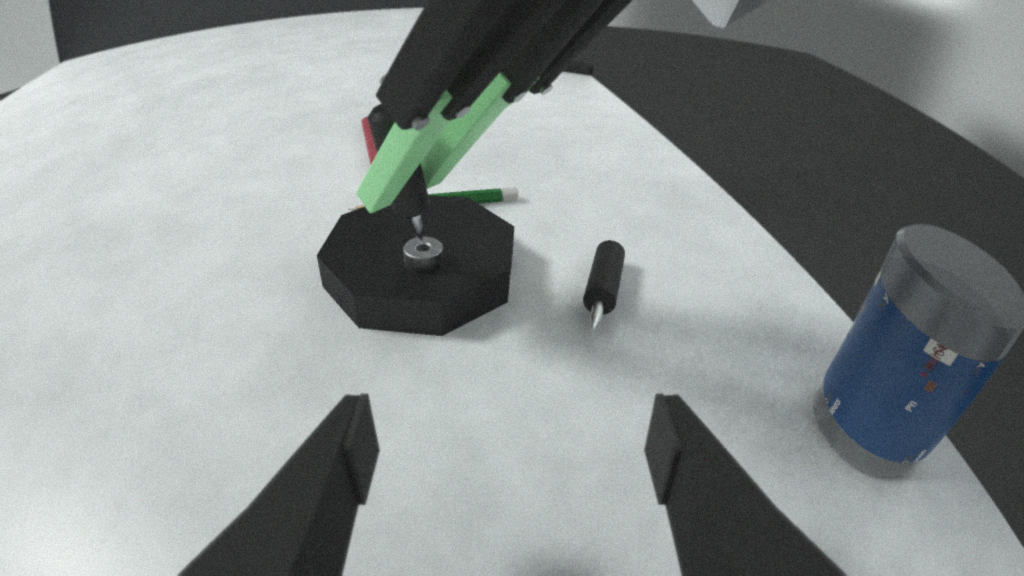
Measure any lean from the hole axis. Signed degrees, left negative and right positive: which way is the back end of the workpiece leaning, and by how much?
-10°
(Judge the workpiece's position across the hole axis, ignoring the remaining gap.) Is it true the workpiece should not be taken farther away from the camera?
No
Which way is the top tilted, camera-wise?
Toward the camera.
